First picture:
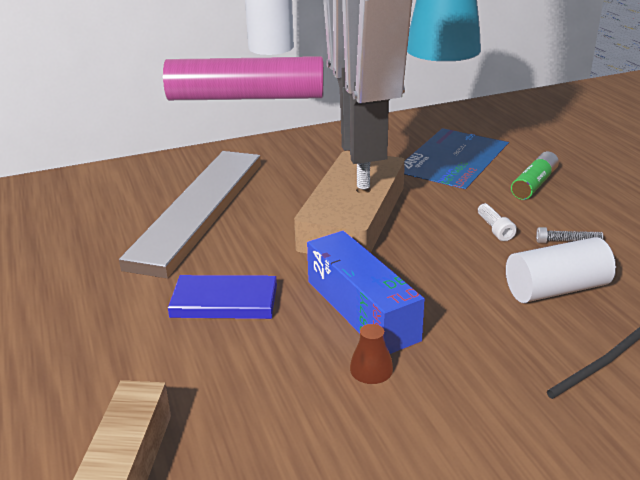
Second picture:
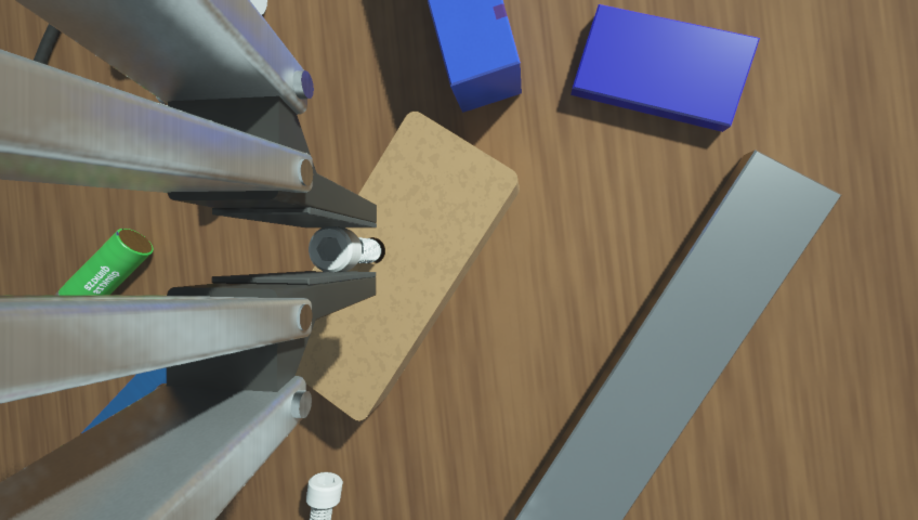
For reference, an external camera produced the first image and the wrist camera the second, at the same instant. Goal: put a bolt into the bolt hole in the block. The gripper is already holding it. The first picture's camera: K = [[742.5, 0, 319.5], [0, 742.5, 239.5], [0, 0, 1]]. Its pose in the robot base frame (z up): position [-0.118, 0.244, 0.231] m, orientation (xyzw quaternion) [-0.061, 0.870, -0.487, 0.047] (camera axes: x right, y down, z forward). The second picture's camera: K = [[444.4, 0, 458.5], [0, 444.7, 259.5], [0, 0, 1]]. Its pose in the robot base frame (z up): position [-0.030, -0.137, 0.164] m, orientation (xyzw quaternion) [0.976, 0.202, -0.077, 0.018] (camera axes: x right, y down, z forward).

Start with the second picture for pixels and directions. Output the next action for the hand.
It's lined up and straight, so guide it straight in.
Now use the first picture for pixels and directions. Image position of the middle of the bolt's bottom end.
[363, 186]
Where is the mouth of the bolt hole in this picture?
[363, 190]
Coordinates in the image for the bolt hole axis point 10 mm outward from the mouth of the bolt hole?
[363, 175]
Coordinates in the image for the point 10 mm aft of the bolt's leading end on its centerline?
[363, 171]
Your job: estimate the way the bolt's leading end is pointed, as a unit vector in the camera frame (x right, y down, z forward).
[0.02, 0.85, 0.52]
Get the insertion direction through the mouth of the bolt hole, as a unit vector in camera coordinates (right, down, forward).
[0.02, 0.85, 0.52]
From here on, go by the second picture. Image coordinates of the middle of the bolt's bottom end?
[369, 251]
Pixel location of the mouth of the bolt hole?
[372, 250]
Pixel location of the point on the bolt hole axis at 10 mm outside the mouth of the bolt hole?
[361, 250]
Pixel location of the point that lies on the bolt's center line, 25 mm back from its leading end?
[337, 249]
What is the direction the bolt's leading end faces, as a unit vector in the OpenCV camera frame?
[0.16, 0.00, 0.99]
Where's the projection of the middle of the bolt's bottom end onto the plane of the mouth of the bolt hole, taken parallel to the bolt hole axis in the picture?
[372, 251]
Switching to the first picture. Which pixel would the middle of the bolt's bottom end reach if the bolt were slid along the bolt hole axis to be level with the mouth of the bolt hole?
[363, 190]
